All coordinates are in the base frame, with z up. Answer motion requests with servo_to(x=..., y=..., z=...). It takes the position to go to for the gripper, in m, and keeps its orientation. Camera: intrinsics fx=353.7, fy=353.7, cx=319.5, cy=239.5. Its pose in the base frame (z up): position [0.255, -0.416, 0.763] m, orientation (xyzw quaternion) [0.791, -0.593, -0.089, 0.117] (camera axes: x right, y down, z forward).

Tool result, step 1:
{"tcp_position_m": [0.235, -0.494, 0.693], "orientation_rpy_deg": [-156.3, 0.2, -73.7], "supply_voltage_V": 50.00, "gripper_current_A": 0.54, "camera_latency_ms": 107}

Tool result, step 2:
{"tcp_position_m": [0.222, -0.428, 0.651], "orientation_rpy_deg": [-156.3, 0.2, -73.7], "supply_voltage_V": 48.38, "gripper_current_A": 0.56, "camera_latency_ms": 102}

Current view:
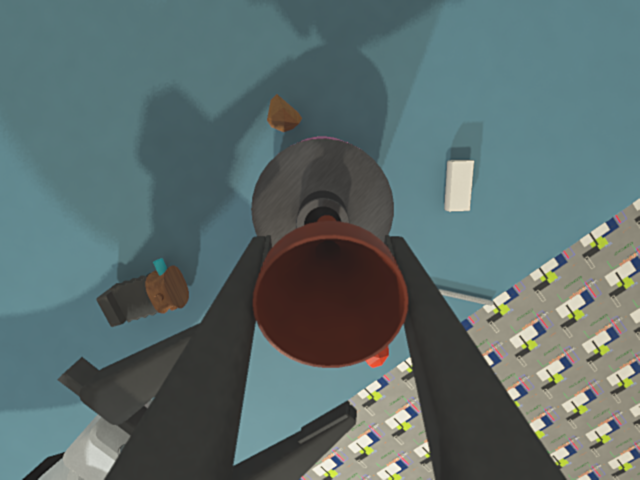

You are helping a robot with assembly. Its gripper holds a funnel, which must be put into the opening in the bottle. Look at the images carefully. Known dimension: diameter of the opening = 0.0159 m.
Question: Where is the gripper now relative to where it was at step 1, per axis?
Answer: [-0.013, 0.066, -0.042]
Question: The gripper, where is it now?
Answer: [0.222, -0.428, 0.651]
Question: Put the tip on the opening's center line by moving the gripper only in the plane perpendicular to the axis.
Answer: servo_to(x=0.221, y=-0.427, z=0.651)
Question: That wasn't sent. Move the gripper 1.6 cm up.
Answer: servo_to(x=0.222, y=-0.428, z=0.667)
